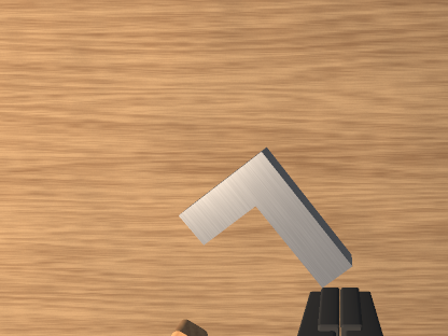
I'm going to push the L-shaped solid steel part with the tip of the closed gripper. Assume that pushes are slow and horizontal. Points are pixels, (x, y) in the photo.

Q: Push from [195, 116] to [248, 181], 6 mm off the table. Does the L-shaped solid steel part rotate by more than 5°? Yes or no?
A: No
